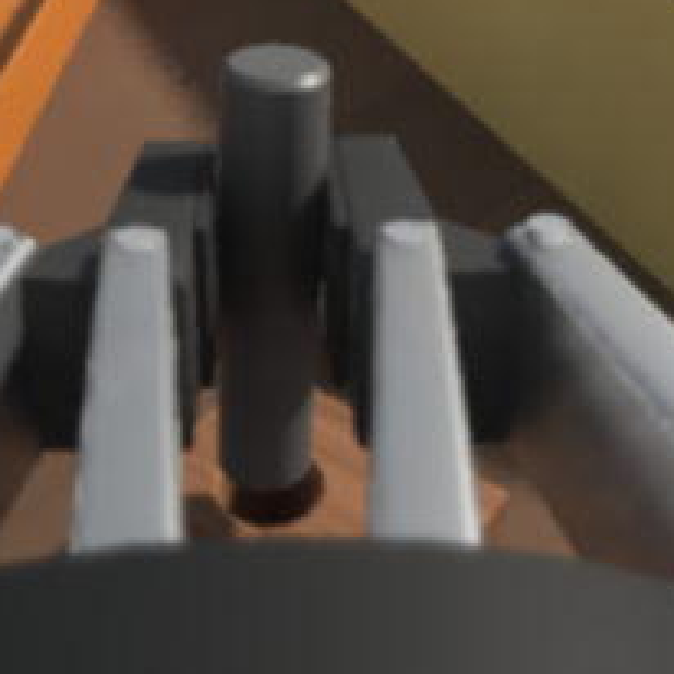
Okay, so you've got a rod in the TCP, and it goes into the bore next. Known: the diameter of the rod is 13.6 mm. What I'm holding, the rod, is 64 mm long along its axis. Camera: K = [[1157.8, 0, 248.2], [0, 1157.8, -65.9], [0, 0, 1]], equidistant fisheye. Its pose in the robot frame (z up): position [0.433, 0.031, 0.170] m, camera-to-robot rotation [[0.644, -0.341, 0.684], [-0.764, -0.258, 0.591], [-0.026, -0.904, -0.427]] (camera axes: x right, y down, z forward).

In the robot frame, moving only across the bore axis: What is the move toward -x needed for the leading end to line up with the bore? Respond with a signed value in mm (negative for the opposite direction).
-3
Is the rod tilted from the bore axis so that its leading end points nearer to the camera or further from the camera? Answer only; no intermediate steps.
Nearer
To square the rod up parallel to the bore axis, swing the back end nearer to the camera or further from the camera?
Nearer
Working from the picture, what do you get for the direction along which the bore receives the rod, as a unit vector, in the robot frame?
[0.00, 0.00, -1.00]
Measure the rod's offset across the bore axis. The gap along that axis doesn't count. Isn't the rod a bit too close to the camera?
Yes
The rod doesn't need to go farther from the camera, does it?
Yes, it does.
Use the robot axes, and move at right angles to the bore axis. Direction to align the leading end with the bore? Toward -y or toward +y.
+y
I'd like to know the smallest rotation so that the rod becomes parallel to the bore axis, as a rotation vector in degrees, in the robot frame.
[5, -9, 0]
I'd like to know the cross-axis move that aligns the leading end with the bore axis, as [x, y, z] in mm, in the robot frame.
[3.4, 2.1, 0.0]
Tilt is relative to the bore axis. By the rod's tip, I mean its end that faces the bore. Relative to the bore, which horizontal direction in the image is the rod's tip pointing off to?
Left
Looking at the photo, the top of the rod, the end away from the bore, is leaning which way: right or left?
right
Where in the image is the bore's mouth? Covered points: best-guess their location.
[268, 485]
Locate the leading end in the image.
[263, 464]
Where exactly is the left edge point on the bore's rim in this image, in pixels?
[220, 486]
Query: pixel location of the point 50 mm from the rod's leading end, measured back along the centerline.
[272, 165]
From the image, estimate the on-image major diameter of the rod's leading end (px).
79 px
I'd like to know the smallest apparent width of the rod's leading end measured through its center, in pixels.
50 px
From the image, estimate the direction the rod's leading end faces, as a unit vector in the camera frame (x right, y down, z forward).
[-0.02, 0.96, 0.27]
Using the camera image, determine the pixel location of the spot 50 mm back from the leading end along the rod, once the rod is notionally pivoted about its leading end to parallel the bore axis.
[256, 203]
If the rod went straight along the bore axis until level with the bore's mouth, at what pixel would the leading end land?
[265, 505]
